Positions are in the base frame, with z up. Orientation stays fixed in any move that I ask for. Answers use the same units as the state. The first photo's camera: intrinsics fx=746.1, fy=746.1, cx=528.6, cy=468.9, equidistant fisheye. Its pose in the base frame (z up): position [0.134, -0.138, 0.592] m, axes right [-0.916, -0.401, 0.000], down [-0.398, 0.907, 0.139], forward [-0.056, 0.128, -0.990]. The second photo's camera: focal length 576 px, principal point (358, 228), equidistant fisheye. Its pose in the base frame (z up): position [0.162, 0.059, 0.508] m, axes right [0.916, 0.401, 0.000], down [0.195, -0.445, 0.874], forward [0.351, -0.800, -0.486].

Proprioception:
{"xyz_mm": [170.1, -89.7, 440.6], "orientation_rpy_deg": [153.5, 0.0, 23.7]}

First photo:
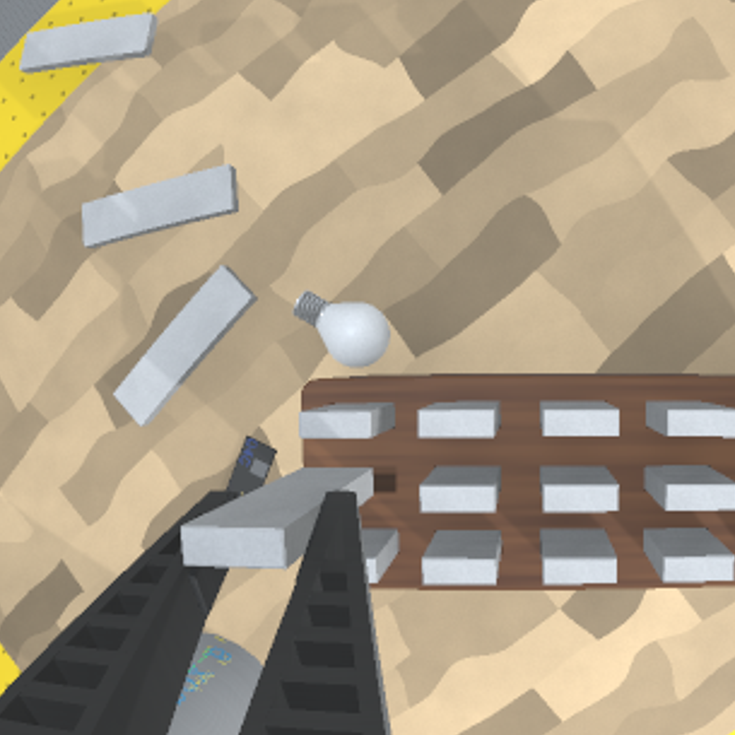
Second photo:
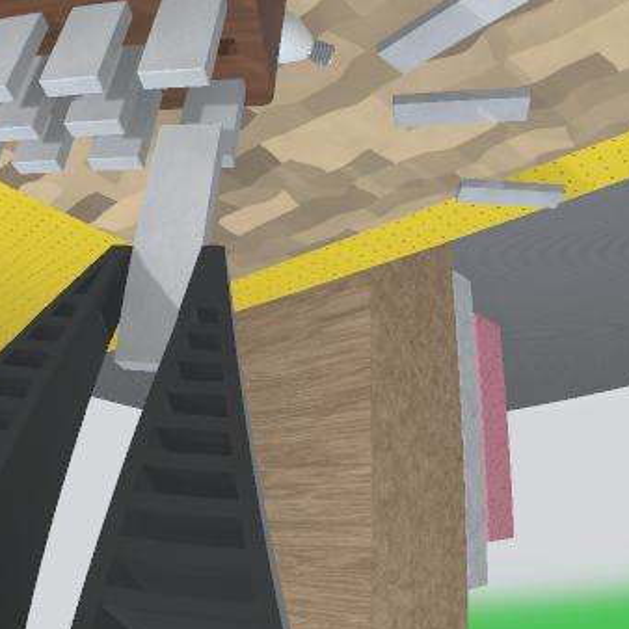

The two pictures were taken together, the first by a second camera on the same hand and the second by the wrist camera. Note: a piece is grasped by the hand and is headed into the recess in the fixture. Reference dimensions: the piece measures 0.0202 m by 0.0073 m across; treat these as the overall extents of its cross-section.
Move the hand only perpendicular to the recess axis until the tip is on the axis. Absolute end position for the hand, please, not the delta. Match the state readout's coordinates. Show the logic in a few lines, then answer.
Now at [170.1, -89.7, 440.6]
Move by [-1.9, 4.3, 0.0]
x: 170.1 - 1.9 = 168.2
y: -89.7 + 4.3 = -85.4
z: 440.6 + 0.0 = 440.6
Answer: [168.2, -85.4, 440.6]
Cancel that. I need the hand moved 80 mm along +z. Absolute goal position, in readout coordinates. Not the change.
[170.1, -89.7, 520.6]
